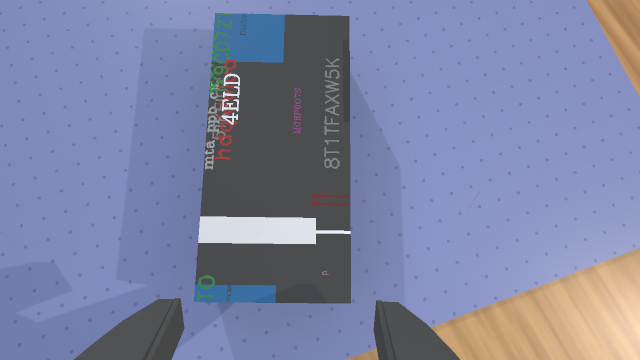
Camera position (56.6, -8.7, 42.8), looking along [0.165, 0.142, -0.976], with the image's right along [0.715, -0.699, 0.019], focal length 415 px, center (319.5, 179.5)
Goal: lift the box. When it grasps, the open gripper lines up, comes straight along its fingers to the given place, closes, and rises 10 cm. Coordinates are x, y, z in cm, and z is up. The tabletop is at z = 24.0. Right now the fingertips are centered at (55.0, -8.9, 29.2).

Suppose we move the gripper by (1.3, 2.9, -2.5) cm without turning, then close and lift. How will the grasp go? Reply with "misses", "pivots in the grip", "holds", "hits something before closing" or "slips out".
hits something before closing

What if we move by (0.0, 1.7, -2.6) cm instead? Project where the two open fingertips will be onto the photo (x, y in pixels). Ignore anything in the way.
(174, 272) and (332, 274)

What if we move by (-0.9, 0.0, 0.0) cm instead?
(160, 336) and (354, 338)
